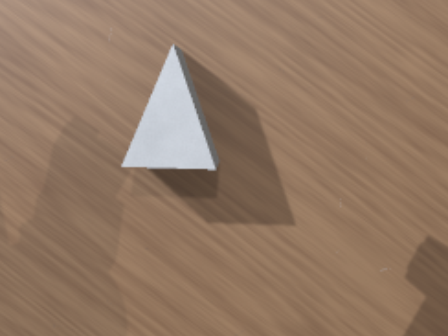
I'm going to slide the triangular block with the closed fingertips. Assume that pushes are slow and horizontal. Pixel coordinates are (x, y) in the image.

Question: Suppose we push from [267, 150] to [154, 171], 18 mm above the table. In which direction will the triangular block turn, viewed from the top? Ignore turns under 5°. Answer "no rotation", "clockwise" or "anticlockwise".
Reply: clockwise
